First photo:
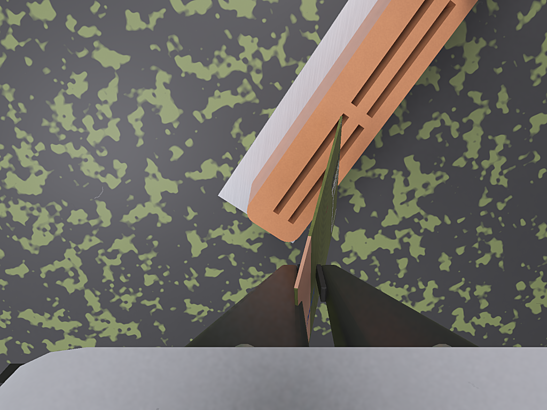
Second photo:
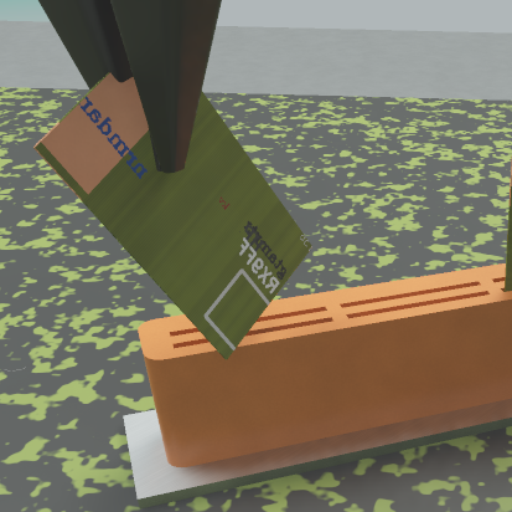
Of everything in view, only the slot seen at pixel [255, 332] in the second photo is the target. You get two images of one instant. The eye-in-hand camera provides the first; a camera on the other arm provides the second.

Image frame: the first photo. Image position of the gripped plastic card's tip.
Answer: x=337, y=170

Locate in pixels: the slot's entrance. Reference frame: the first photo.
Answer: x=324, y=176

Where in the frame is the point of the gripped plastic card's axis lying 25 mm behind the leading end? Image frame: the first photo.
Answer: x=329, y=207

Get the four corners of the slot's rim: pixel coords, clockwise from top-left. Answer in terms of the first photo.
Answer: x=358, y=124, x=364, y=128, x=293, y=224, x=287, y=220

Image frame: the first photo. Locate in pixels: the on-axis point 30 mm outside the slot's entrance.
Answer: x=334, y=193

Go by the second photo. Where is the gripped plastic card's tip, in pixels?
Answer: x=270, y=301

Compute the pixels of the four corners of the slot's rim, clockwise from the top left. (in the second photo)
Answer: x=172, y=343, x=331, y=317, x=333, y=321, x=173, y=348

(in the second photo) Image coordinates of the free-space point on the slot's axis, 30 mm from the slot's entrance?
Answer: x=244, y=252

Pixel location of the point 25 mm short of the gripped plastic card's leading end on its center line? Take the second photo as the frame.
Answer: x=227, y=247

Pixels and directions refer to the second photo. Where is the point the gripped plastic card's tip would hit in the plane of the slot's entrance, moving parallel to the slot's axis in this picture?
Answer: x=274, y=329

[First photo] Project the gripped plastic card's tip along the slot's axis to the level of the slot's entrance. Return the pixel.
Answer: x=334, y=165

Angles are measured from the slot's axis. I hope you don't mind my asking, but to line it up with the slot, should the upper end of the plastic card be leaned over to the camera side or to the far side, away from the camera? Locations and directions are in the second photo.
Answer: Far side

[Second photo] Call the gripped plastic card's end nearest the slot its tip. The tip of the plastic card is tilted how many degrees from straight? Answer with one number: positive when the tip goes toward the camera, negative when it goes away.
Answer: -6°

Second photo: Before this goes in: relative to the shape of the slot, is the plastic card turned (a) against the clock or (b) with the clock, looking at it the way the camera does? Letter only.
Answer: a

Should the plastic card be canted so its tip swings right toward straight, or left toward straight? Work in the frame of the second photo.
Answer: Left

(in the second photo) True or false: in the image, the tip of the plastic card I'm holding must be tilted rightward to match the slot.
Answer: False

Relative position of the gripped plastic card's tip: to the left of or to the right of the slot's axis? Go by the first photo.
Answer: right

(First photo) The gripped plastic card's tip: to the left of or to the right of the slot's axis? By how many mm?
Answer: 4.2 mm right
